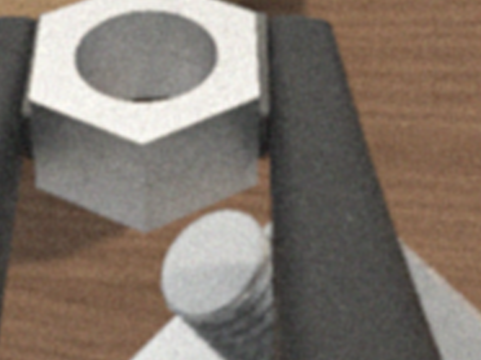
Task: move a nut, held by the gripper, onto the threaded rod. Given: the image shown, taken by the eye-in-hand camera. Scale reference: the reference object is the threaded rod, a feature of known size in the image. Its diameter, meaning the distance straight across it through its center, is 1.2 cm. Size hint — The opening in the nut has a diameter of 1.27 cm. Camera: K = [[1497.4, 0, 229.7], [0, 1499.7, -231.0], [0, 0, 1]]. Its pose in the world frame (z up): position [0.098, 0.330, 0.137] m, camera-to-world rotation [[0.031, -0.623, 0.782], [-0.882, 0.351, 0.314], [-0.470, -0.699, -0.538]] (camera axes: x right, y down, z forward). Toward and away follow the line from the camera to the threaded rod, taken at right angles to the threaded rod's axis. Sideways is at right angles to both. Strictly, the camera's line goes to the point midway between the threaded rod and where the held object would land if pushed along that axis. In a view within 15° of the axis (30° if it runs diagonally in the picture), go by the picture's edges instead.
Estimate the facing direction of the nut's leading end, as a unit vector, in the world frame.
[-0.17, 0.46, -0.87]
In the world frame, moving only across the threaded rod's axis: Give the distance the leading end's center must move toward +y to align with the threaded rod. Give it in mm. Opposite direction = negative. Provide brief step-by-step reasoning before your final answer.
Move to the right ≈ -3.0 mm, along [0.60, -0.80, 0.00]
Move further from the camera ≈ 1.5 mm, along [0.80, 0.60, 0.00]
y: -3.0 × -0.8 + 1.5 × 0.6 = 3.3 mm
=> +3.3
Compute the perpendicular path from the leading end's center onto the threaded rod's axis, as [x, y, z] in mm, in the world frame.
[-0.6, 3.3, 0.0]
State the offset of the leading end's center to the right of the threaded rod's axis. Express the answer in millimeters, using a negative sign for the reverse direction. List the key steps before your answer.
Leading end at [149, 143], threaded rod at [210, 261]
Gap along the axis ≈ 17.8 mm
Pushed straight on, it lands at [241, 247]
Its miss has a component of 31.8 px to the right
Scale that way ≈ 10.56 px/mm
Offset = 31.8 / 10.56 = 3.0 mm
=> +3.0
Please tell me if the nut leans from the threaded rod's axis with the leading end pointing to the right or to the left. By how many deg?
28° left
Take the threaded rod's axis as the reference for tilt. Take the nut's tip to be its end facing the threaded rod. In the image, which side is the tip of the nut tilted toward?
Left
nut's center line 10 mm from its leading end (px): [146, 56]
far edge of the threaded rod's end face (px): [182, 229]
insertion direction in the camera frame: [0.47, 0.70, 0.54]
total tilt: 29°
